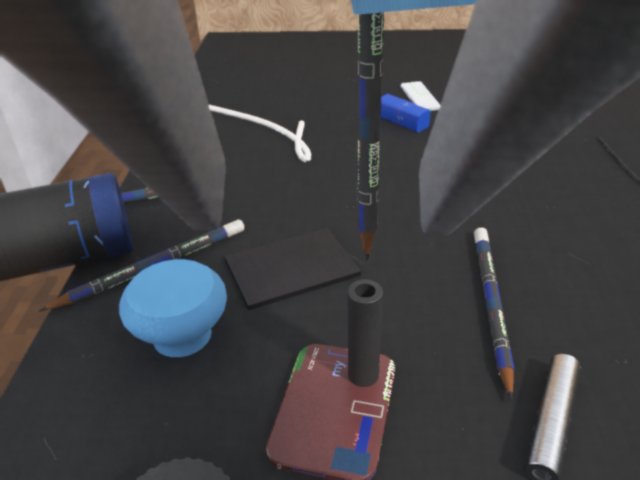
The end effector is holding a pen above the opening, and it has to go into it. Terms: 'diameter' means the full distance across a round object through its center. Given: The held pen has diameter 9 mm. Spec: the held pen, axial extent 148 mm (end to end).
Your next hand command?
It's lined up and straight, so push it straight in.
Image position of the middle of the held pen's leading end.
[367, 260]
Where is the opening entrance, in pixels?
[365, 290]
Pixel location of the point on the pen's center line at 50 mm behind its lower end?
[368, 167]
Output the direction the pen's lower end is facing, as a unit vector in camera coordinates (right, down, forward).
[0.03, 0.78, 0.62]
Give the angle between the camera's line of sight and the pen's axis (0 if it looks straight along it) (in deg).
50°
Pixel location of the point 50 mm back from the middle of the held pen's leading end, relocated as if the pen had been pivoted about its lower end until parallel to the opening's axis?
[369, 167]
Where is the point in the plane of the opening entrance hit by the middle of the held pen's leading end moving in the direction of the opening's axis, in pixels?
[366, 290]
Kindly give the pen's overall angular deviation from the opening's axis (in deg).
0°
